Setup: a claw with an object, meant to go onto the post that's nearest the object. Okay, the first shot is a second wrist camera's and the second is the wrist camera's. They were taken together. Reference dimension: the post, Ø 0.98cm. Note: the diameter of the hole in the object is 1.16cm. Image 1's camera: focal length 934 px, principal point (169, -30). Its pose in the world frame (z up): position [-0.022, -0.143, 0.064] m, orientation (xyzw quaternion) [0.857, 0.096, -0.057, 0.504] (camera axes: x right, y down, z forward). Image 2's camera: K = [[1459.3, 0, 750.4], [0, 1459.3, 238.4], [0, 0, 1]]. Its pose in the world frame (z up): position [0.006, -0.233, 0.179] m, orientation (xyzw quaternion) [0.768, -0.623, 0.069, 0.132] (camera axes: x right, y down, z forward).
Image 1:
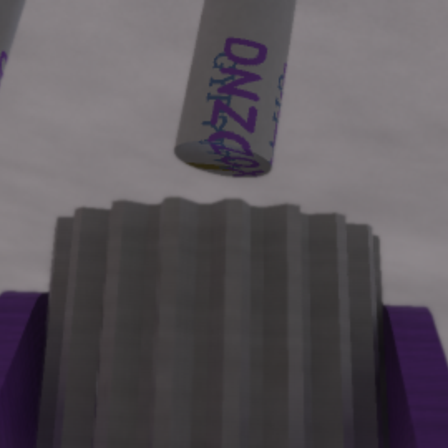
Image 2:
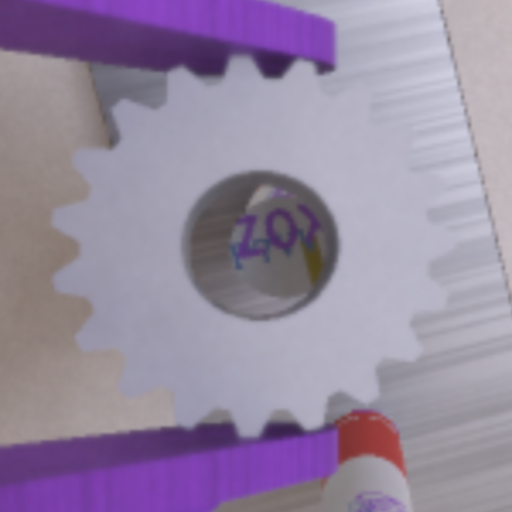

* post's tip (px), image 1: (222, 160)
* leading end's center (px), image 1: (215, 235)
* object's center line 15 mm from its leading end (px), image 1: (210, 414)
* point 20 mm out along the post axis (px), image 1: (184, 375)
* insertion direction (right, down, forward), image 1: [0.19, -0.85, 0.49]
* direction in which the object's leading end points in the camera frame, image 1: [0.05, -0.89, 0.45]
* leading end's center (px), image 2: (258, 250)
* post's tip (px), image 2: (284, 247)
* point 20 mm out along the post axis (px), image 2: (276, 277)
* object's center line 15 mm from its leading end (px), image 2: (260, 246)
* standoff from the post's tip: 7.9 mm
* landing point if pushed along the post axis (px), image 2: (262, 239)
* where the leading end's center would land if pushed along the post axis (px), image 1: (229, 154)
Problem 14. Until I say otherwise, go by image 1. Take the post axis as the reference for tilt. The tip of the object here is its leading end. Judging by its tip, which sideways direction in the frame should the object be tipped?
Right
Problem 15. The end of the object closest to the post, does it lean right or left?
It leans left.
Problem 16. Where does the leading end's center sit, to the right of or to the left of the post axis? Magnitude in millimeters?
right, 0.6 mm
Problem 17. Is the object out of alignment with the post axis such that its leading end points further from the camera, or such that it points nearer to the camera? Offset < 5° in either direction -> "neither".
neither
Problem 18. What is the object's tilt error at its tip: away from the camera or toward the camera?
The tip is off by 2.9° toward the camera.
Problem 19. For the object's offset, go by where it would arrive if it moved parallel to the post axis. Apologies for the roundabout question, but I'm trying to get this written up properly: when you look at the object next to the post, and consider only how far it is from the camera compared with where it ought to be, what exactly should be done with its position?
Move it farther from the camera
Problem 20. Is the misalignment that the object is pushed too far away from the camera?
No
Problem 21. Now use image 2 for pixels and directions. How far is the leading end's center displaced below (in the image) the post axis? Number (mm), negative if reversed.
-0.8
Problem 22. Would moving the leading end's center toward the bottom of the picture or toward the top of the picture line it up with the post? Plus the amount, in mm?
down, 0.8 mm
